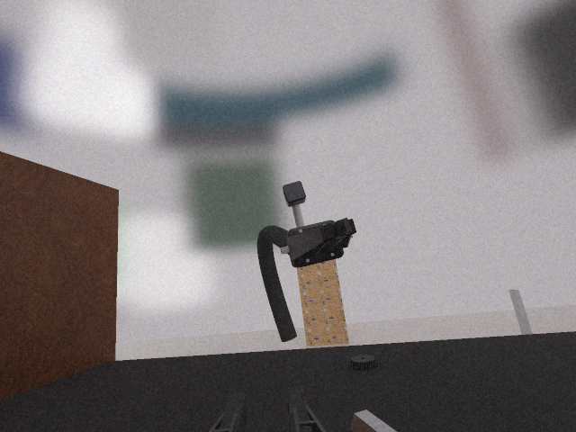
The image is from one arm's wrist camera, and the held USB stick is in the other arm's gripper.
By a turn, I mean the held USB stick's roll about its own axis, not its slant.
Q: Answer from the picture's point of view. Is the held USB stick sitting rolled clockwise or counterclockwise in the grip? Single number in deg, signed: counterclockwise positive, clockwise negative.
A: 5
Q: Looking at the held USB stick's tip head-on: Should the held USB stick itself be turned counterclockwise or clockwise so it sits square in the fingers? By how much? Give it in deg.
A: Clockwise, 5°
